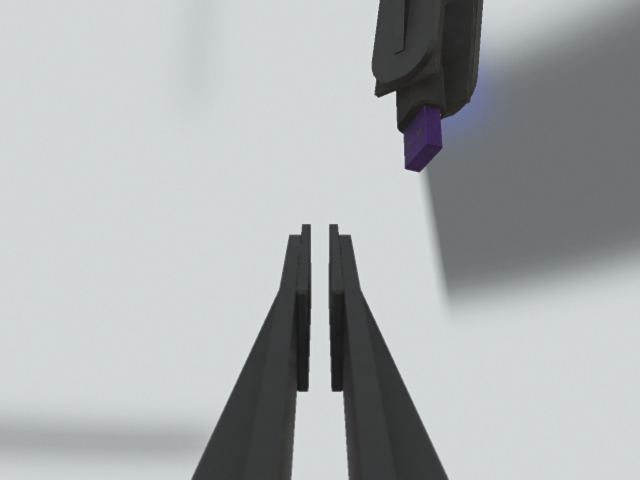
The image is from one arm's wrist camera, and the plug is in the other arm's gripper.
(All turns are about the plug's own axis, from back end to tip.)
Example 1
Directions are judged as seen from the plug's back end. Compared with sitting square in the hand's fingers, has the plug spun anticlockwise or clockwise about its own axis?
clockwise
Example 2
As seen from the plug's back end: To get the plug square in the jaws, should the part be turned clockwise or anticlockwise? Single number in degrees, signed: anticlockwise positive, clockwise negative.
26
